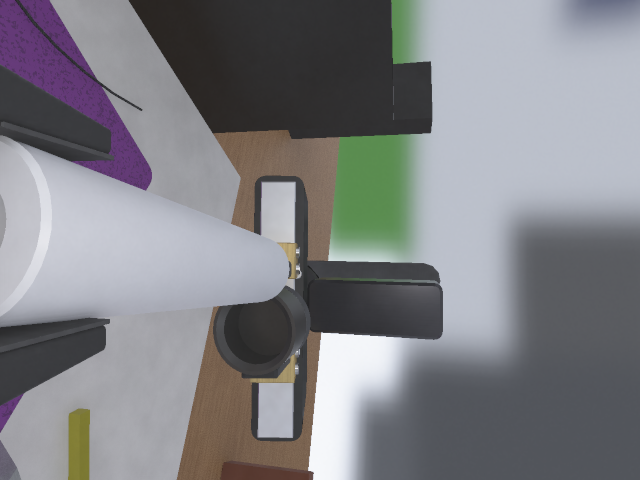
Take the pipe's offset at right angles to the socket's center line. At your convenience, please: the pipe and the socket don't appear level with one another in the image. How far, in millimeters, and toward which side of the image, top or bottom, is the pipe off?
Toward the top, 19.9 mm
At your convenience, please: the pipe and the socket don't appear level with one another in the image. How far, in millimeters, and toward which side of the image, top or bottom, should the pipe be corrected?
Toward the bottom, 19.9 mm
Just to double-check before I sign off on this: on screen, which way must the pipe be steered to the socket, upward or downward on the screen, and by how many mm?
Downward, 19.9 mm
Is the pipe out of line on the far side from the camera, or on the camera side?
On the camera side, 8.0 mm.
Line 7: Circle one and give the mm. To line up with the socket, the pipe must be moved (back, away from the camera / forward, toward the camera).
Back, away from the camera, 8.0 mm
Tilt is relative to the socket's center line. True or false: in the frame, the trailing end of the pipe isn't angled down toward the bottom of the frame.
True
